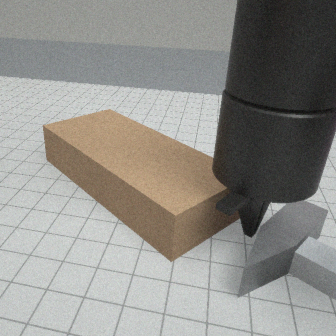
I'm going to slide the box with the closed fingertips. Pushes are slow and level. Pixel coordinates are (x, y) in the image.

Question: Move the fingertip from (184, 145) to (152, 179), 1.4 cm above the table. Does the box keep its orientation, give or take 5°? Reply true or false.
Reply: false
